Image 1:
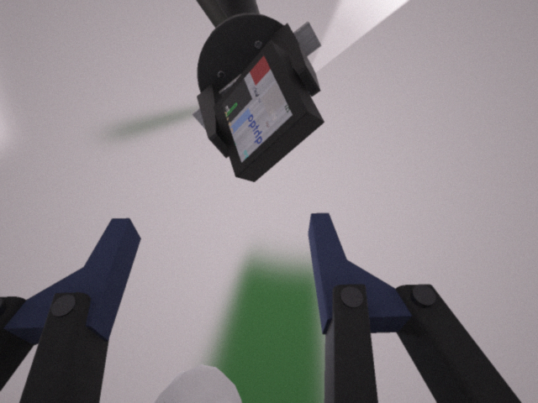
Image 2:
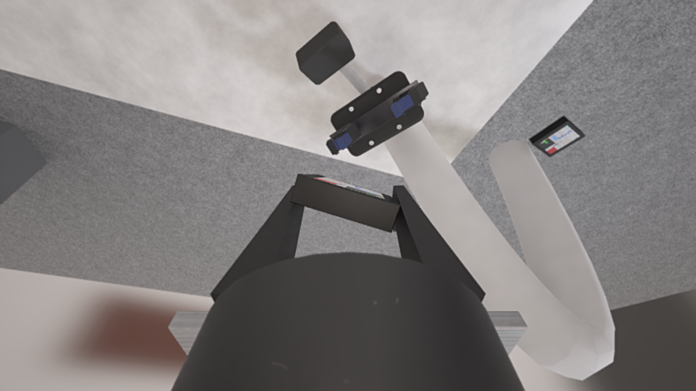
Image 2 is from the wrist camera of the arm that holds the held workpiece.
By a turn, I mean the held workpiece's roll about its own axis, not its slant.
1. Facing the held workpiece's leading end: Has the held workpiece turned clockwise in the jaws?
no
